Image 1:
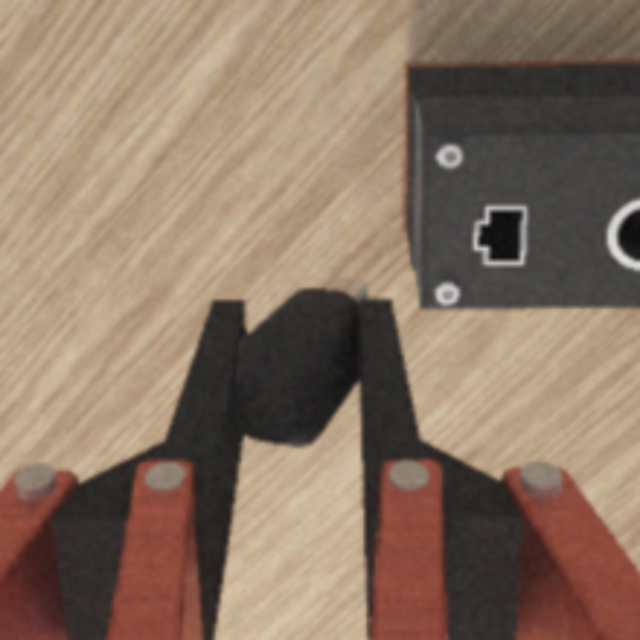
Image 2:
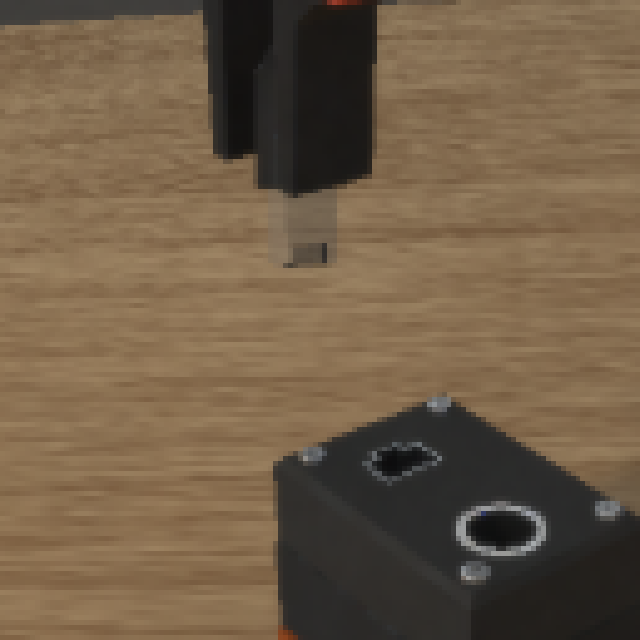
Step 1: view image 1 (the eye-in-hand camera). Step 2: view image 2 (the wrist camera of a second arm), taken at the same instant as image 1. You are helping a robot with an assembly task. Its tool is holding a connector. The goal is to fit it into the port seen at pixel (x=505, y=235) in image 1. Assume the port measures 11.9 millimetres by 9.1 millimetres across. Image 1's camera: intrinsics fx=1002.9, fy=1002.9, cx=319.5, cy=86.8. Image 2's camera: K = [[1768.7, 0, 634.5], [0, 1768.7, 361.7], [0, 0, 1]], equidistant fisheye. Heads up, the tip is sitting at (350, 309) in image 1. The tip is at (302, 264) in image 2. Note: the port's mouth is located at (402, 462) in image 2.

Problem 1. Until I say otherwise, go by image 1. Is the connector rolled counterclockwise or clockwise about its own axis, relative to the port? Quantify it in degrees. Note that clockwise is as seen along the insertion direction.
0°
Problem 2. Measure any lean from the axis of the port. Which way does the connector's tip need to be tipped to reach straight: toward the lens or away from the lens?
Toward the lens, by 15°.
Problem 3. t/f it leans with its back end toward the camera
true
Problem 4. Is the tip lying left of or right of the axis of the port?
Left
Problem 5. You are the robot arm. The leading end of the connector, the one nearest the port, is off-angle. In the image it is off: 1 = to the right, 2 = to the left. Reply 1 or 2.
1
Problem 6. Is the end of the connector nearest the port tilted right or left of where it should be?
right
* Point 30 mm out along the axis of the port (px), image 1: (531, 312)
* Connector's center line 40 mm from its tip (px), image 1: (272, 397)
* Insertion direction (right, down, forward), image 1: [0.02, -0.31, 0.95]
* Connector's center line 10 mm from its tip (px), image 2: (302, 212)
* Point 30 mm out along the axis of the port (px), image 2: (400, 320)
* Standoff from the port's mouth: 29 mm
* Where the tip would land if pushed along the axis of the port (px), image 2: (308, 395)
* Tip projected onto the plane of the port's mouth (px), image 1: (348, 235)
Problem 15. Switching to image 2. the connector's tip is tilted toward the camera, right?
yes
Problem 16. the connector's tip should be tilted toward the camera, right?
no
